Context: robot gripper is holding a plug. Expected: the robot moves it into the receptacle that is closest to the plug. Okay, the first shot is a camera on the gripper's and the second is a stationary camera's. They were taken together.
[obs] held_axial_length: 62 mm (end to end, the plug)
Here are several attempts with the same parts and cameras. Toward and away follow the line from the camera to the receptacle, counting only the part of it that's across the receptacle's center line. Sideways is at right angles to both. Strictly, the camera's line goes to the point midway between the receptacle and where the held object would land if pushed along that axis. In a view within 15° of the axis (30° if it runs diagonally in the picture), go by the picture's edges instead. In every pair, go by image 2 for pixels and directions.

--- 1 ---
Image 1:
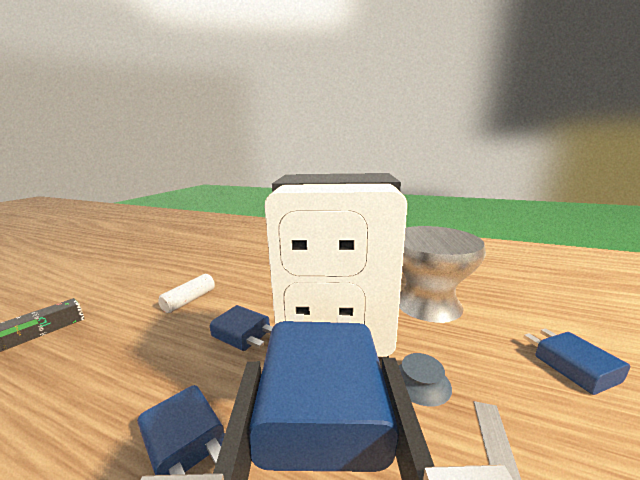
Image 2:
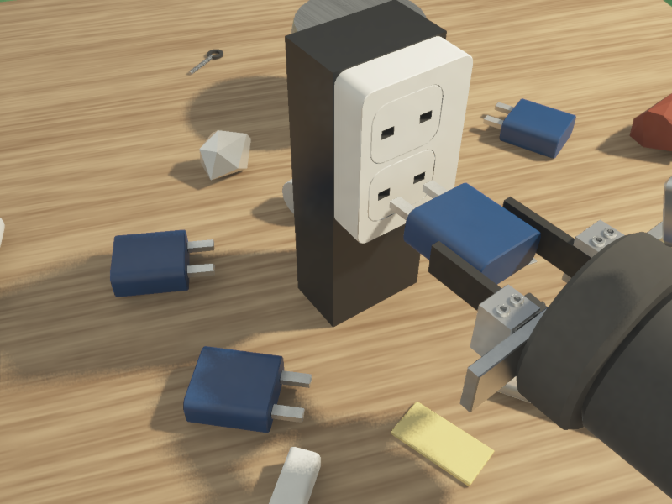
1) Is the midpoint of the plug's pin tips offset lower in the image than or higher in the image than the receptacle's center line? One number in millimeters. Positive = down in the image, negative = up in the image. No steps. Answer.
0.0
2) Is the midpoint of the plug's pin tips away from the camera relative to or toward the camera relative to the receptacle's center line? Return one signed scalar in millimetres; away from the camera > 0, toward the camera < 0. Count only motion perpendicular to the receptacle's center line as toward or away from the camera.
-2.3
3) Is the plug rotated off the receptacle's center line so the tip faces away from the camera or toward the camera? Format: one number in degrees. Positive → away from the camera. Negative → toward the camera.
-3.2
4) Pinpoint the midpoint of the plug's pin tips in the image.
(410, 193)
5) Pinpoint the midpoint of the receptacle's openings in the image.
(401, 185)
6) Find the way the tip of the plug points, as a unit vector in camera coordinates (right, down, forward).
[-0.64, -0.55, 0.54]

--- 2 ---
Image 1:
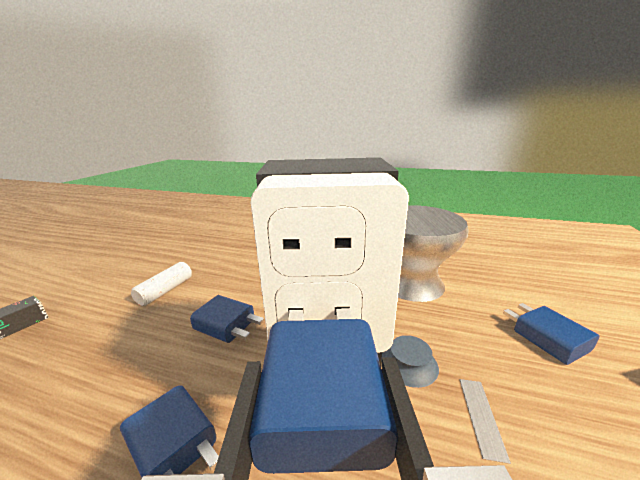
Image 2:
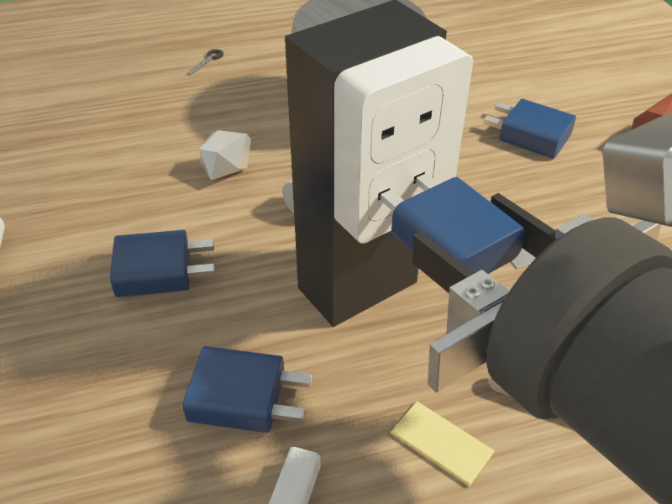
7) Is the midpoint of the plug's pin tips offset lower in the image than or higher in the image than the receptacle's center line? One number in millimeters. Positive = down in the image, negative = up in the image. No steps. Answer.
-0.3
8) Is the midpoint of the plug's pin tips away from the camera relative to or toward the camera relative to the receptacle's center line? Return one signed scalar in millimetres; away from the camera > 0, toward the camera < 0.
0.2
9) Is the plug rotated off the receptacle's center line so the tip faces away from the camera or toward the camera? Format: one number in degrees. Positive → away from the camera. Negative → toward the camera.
0.3
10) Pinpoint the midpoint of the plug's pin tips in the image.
(403, 186)
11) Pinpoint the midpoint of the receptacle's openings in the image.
(401, 185)
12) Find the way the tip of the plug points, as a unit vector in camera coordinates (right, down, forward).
[-0.57, -0.58, 0.58]
